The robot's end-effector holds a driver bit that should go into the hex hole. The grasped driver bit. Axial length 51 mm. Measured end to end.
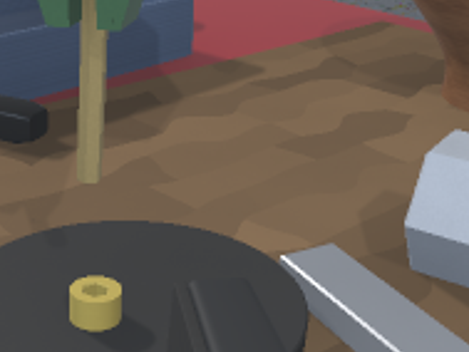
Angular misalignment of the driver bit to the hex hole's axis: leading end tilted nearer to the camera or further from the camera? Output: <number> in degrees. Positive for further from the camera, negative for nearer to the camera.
5.5
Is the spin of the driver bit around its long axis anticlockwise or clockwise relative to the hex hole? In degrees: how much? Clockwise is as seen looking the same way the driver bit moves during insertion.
Unclear from this view: somewhere between 39.0 degrees clockwise and 6.0 degrees anticlockwise. A closer look or another angle would help.
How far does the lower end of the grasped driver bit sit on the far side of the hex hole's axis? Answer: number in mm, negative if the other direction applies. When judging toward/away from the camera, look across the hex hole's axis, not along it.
-1.4
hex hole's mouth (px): (95, 289)
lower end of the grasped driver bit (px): (89, 179)
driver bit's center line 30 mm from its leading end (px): (93, 44)
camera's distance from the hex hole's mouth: 20.5 cm
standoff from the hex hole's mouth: 27.6 mm
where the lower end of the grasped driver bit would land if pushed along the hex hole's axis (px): (87, 292)
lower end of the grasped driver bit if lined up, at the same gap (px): (97, 176)
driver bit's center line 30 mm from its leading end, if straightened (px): (89, 40)
